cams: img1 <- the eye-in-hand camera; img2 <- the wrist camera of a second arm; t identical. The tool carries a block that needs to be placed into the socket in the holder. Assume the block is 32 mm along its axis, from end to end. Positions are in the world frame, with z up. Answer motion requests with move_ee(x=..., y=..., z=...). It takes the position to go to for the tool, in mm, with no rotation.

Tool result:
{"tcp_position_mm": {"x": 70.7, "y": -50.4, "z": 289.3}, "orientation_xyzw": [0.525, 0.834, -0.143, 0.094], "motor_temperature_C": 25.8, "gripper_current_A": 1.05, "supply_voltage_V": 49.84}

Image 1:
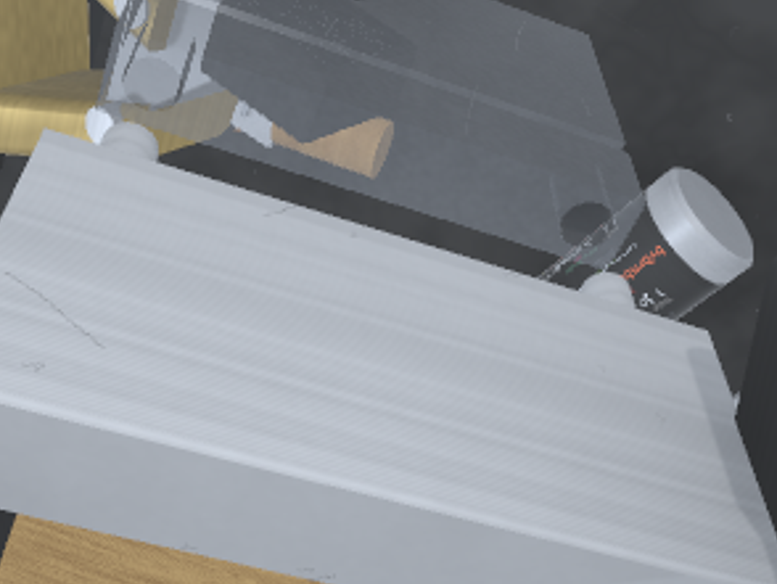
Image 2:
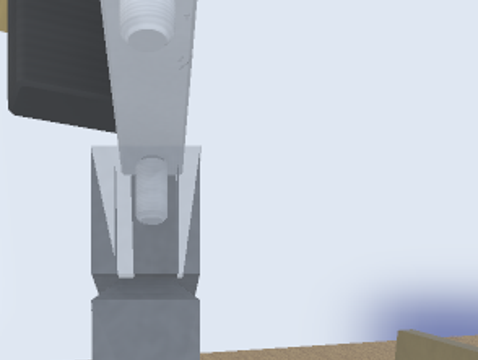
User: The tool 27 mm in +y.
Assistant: move_ee(x=70.7, y=-23.4, z=289.3)
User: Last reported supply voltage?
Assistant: 49.84 V
